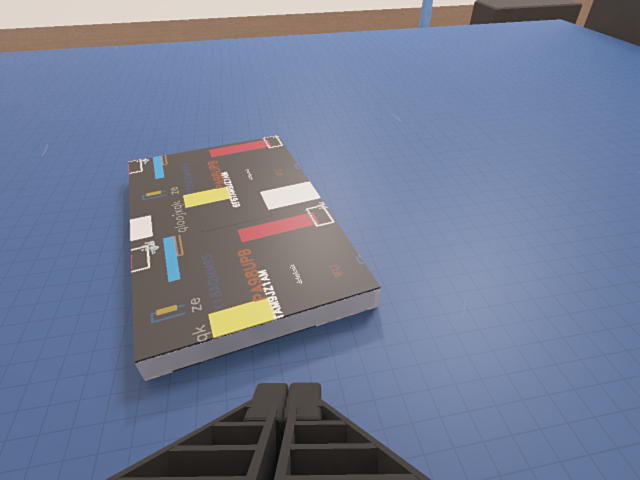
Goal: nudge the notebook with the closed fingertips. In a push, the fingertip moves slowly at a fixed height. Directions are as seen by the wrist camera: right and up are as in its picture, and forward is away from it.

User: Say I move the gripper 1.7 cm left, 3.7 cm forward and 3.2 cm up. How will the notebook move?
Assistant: It slides along with almost no turn.
